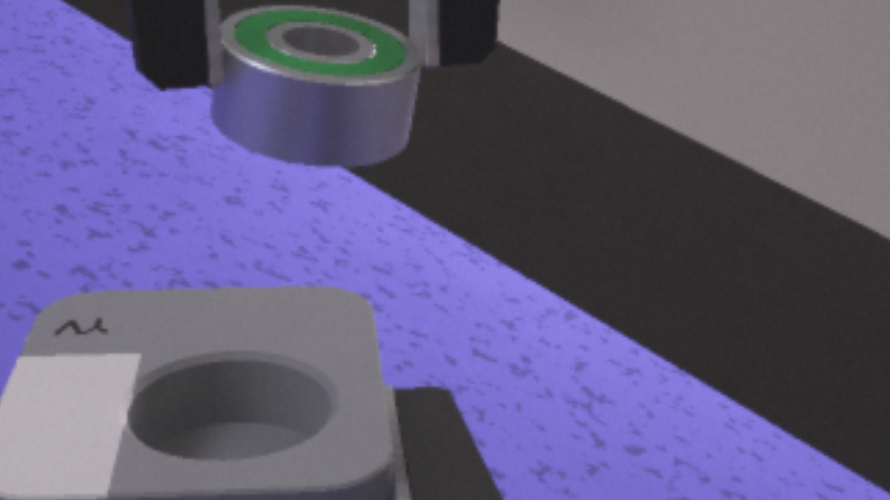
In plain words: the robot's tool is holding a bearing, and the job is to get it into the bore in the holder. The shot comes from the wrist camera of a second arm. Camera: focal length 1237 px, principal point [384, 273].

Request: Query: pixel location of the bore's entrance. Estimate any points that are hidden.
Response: [229, 401]
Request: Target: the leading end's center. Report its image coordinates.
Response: [310, 122]
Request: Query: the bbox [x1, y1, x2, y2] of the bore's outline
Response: [126, 354, 330, 455]
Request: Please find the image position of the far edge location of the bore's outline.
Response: [231, 354]
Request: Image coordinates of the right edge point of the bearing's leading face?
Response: [407, 131]
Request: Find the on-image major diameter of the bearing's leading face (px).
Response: 199 px
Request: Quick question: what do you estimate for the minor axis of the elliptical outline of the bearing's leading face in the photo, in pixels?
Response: 81 px
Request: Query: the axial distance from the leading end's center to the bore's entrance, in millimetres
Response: 30.6 mm
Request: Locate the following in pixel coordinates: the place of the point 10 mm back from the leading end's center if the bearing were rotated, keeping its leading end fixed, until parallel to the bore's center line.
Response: [308, 37]
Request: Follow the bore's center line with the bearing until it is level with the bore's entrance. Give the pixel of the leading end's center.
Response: [315, 353]
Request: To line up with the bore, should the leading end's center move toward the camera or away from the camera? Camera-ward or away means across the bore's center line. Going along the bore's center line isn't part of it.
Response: Toward
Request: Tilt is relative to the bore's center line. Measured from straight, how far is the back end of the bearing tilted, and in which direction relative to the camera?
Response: 7°, toward the camera
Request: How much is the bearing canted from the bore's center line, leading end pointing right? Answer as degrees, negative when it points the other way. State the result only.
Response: -8
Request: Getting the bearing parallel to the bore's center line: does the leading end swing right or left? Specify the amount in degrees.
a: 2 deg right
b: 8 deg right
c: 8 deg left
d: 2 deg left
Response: b
